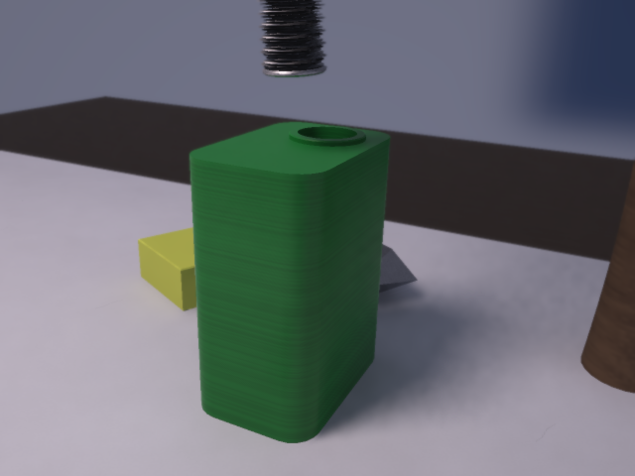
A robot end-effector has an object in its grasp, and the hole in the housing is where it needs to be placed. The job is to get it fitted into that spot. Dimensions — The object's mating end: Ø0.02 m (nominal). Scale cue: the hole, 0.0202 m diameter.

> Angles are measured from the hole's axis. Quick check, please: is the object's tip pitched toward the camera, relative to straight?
No
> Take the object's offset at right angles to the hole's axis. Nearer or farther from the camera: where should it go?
farther
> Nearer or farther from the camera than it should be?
nearer
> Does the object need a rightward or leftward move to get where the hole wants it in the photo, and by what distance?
Rightward, 10.9 mm
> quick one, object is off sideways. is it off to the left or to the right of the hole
to the left
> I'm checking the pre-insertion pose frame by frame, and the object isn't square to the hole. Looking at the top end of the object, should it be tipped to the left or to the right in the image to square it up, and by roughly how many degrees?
To the right, about 4°
